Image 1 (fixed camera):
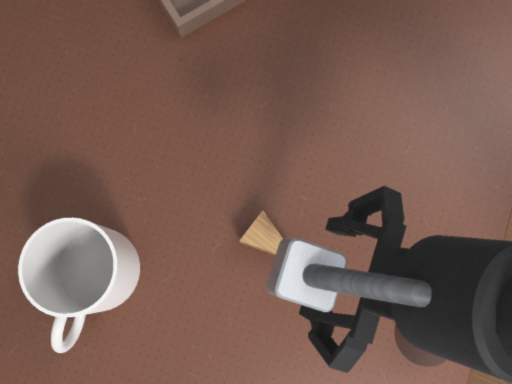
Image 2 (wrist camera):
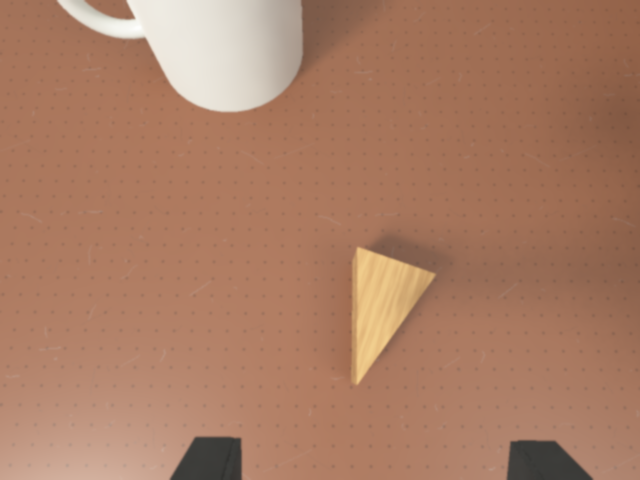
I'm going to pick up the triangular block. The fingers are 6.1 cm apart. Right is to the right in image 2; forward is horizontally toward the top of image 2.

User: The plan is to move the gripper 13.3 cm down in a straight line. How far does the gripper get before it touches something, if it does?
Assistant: About 12.7 cm
